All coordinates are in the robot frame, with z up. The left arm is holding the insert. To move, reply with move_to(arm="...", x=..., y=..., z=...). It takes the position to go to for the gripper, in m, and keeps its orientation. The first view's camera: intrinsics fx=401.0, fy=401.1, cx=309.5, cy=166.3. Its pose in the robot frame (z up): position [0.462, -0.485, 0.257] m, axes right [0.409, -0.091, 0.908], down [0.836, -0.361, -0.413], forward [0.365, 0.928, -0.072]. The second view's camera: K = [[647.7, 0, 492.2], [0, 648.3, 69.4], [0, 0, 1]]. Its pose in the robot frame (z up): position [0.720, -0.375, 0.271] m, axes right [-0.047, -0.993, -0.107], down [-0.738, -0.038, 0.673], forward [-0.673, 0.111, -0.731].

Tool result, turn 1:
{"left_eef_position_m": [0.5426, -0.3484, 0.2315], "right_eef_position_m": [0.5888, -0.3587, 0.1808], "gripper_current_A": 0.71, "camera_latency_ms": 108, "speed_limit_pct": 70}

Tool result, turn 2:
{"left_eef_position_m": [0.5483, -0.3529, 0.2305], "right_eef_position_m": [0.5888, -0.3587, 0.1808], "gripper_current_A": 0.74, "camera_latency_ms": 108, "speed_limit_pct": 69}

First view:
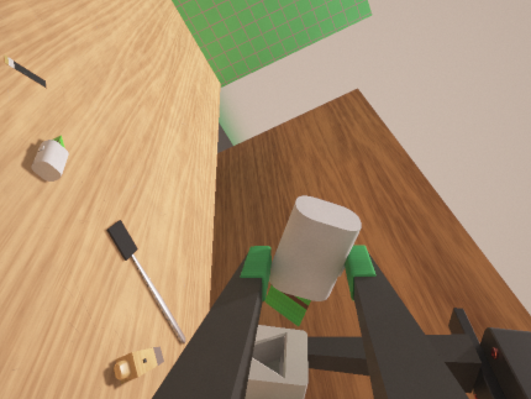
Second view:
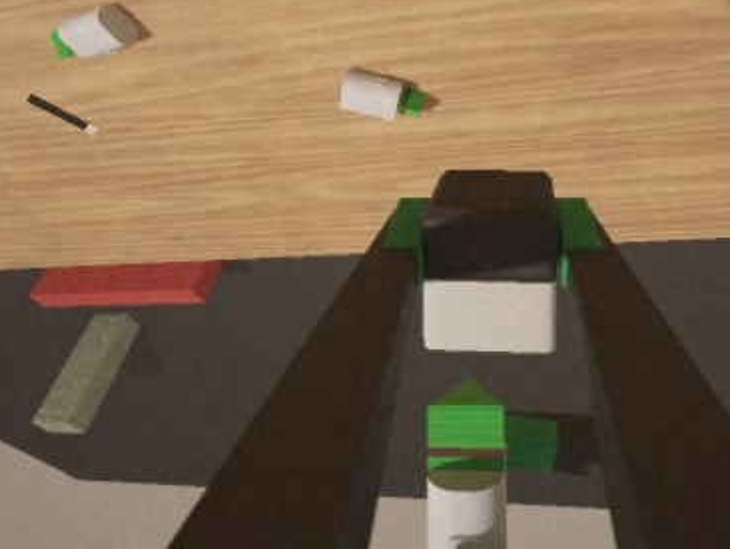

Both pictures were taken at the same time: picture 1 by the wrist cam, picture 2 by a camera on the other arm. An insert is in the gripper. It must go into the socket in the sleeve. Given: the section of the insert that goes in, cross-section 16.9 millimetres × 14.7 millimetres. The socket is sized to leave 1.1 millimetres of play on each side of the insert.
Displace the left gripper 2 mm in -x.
move_to(arm="left", x=0.5463, y=-0.3529, z=0.2305)
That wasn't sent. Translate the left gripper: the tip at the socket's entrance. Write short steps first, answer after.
Now at [0.5483, -0.3529, 0.2305]
Move by [0.0122, -0.0049, -0.0140]
x: 0.5483 + 0.0122 = 0.5605
y: -0.3529 - 0.0049 = -0.3578
z: 0.2305 - 0.0140 = 0.2165
So: move_to(arm="left", x=0.5605, y=-0.3578, z=0.2165)
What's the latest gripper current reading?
0.74 A
